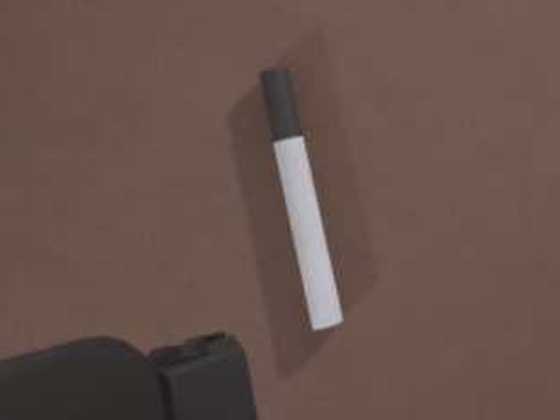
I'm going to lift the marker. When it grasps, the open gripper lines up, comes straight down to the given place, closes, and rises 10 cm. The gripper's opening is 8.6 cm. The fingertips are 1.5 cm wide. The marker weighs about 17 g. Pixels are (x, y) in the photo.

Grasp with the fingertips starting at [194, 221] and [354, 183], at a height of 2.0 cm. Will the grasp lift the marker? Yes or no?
No
